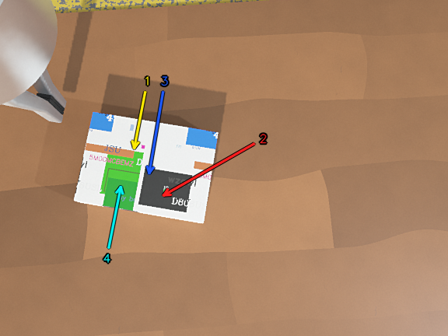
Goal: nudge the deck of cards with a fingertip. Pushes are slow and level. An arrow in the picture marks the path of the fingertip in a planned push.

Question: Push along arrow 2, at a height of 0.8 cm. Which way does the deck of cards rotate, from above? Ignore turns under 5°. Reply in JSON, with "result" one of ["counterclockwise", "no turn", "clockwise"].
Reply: {"result": "clockwise"}

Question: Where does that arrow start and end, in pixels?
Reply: From (253, 143) to (163, 195)
